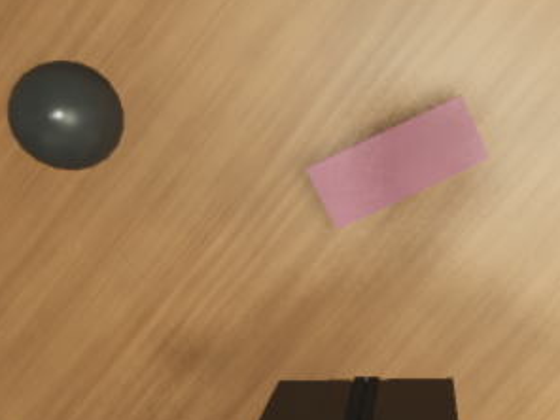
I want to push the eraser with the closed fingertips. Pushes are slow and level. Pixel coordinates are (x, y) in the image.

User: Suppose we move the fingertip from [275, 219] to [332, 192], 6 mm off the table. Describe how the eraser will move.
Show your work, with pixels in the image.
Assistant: In the image, it goes mostly right.
The center of mass is at [398, 161].
The push's line passes through the center of mass.
Pushing right, through the center of mass, slides it with almost no turn.
Answer: It slides along with almost no turn.
